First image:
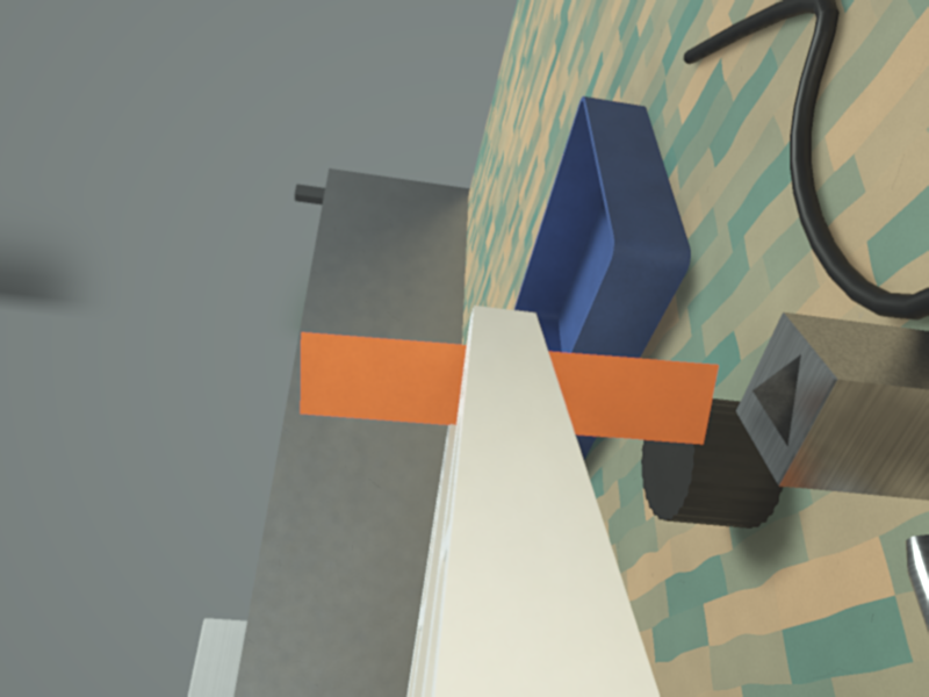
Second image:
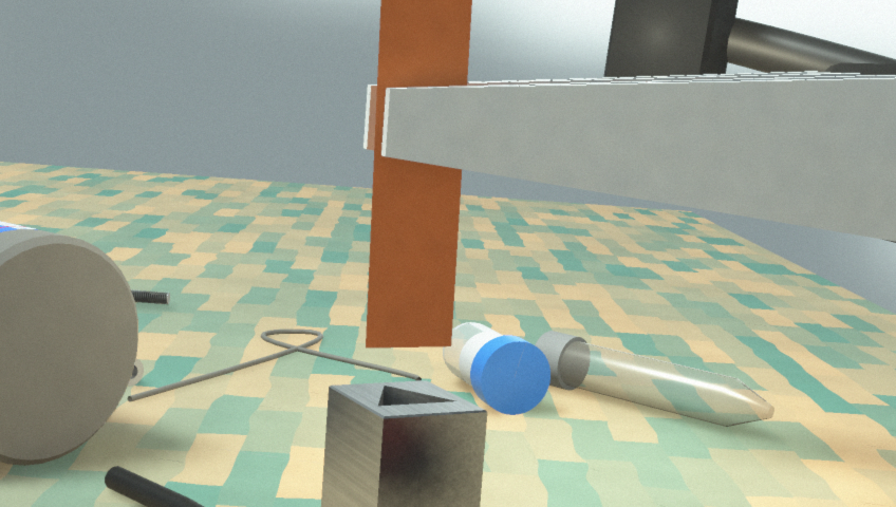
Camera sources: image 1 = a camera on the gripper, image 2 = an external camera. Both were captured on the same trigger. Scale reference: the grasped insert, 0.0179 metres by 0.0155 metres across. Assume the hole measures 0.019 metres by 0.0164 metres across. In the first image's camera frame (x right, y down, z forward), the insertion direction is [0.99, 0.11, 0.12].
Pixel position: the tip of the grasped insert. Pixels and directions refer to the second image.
[403, 339]

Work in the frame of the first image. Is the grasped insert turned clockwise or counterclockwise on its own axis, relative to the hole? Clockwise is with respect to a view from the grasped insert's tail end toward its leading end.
Clockwise

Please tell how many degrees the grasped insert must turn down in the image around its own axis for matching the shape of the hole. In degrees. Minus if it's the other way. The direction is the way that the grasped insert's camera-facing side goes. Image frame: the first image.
-15

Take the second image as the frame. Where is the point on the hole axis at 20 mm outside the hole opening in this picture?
[413, 304]

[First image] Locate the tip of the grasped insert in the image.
[703, 395]

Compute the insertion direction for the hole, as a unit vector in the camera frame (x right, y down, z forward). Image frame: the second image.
[-0.08, 0.99, 0.13]

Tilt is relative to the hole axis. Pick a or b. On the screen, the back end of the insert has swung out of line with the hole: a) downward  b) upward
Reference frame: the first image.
a

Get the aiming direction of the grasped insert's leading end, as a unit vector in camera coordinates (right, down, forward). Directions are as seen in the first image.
[1.00, 0.08, 0.02]

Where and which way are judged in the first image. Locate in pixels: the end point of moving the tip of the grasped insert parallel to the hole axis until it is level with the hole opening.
[762, 402]

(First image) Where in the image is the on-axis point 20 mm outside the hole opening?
[688, 386]

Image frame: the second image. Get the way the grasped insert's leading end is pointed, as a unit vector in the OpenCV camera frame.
[-0.06, 0.97, 0.24]

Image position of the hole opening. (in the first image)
[779, 397]

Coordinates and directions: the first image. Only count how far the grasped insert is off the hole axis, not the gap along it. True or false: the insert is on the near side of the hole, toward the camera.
False

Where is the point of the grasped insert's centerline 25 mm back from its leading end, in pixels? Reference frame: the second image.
[409, 222]

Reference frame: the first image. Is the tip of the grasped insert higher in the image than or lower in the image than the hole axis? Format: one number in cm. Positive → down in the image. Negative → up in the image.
0.2

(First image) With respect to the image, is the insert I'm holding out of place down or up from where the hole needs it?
down

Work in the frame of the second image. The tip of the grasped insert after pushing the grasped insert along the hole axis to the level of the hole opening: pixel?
[399, 403]

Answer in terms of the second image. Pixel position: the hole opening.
[406, 397]

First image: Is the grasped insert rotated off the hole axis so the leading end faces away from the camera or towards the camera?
Towards

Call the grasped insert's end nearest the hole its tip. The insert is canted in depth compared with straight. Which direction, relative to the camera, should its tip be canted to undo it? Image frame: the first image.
Away from the camera

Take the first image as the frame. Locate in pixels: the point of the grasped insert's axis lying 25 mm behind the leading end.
[587, 386]
